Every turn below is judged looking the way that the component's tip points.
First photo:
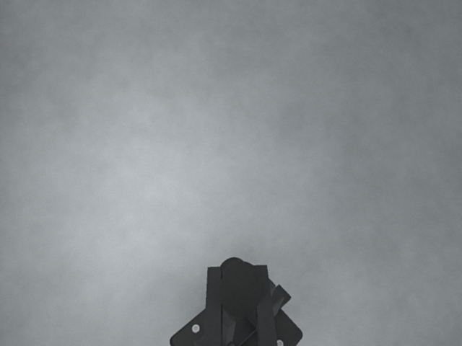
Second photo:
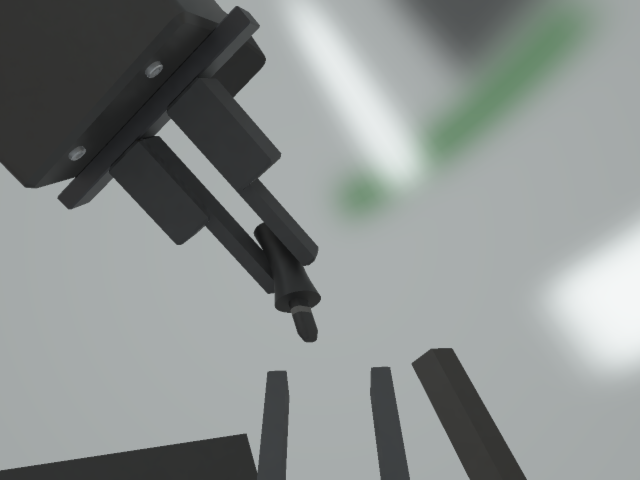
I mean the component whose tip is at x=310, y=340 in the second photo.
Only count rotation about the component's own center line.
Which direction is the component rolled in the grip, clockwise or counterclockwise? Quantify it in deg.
clockwise, 10 degrees
